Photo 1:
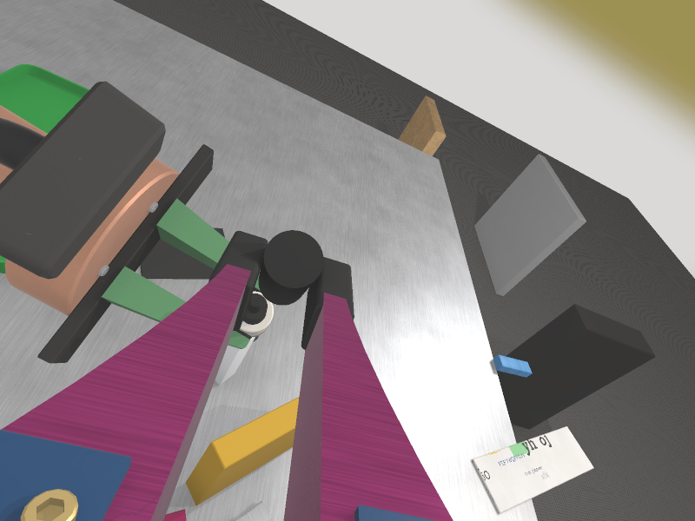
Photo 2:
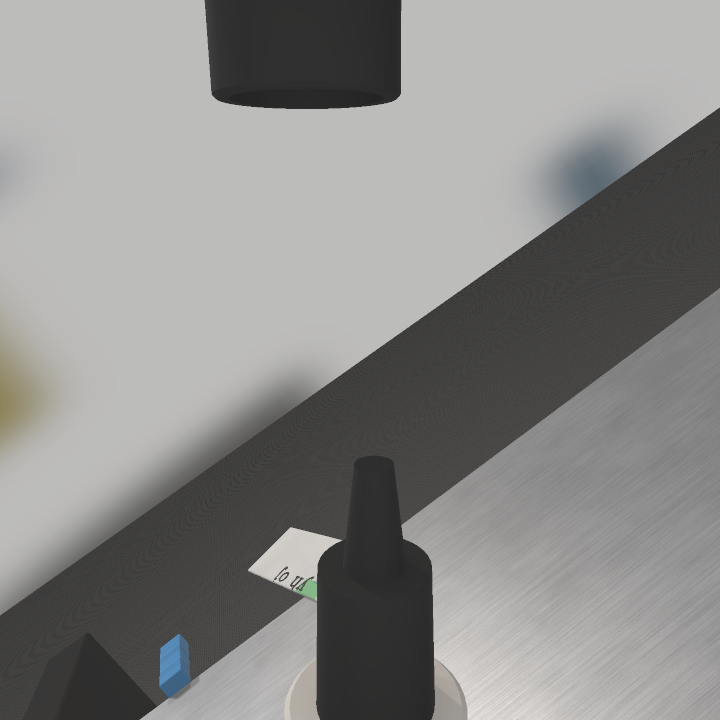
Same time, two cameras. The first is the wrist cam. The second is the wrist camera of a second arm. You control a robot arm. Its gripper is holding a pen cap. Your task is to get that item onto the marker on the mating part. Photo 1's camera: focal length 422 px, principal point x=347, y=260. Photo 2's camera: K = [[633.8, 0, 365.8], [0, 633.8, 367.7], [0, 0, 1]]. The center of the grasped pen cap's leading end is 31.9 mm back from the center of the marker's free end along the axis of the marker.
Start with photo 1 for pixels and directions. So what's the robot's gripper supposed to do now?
Shift the pen cap 7.6 mm to the left and 2.2 mm toward the bottom of the picture. Then push it straight on.
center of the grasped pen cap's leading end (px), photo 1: x=282, y=281
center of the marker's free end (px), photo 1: x=255, y=302
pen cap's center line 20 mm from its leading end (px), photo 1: x=289, y=268
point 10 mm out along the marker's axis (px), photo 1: x=256, y=298
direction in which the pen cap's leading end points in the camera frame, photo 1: [-0.25, 0.25, 0.94]
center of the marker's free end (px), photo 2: x=373, y=463
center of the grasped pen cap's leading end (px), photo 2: x=307, y=99
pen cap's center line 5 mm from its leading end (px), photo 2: x=305, y=35
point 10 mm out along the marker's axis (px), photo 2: x=373, y=359
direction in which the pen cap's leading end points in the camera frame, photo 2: [0.01, 0.96, 0.29]
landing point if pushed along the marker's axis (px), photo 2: x=318, y=440
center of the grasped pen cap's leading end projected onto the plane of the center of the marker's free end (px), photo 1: x=274, y=297
